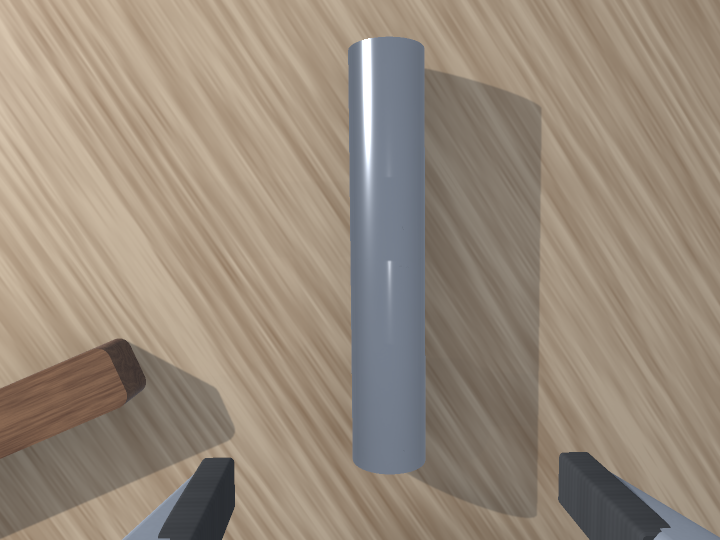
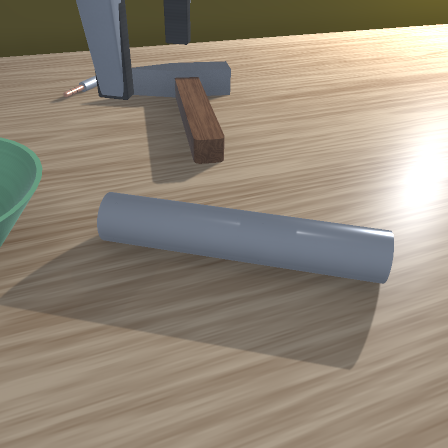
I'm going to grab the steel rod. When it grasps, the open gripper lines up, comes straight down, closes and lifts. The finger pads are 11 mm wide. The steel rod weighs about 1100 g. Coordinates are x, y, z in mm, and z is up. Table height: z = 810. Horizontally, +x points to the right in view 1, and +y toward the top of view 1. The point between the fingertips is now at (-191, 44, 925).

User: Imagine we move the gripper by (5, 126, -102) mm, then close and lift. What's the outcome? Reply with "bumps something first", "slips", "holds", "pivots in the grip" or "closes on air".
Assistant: pivots in the grip

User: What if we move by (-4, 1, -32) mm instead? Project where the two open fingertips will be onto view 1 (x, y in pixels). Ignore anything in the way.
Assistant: (240, 433) and (504, 429)

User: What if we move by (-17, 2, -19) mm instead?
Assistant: (189, 446) and (476, 441)
